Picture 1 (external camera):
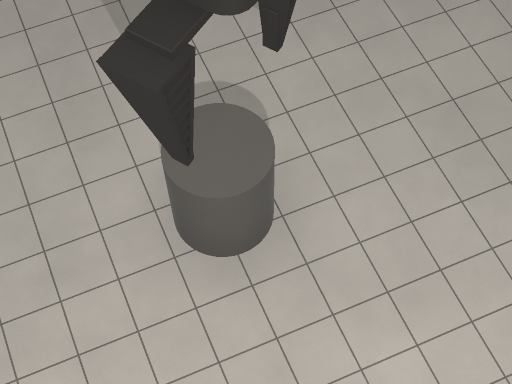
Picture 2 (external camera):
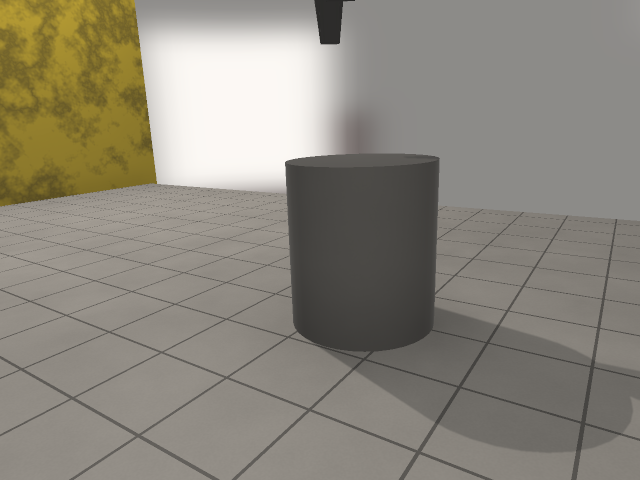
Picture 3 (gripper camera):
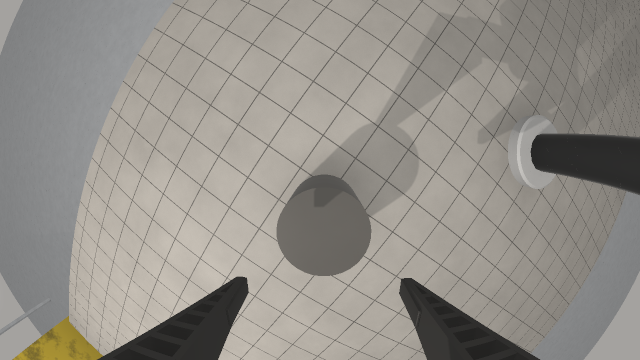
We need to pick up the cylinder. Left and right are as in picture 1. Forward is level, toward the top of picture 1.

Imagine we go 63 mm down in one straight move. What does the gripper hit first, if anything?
Nothing
